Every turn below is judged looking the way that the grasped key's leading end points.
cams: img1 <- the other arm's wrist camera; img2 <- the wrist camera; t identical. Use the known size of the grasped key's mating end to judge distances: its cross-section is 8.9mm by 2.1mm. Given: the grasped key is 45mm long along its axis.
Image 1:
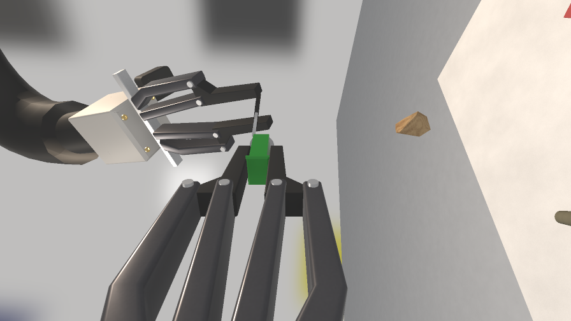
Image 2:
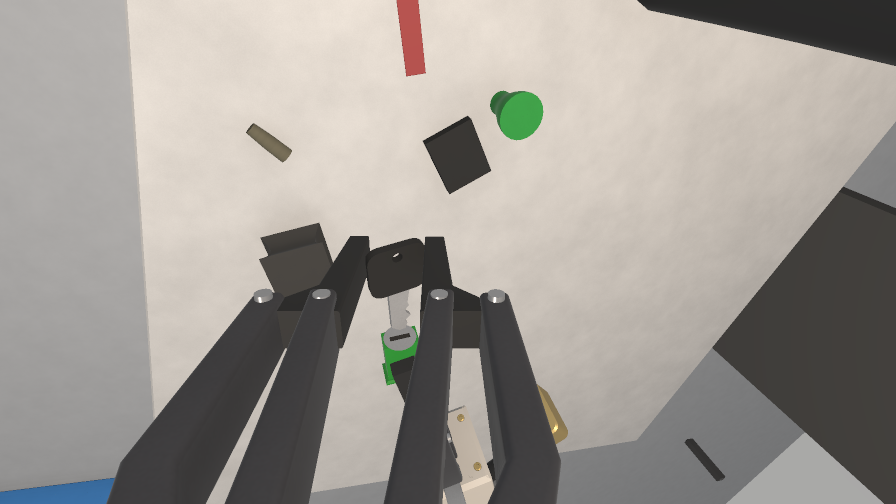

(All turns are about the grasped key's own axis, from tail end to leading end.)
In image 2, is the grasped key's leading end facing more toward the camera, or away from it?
Away
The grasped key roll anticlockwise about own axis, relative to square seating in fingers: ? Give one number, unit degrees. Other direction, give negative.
25
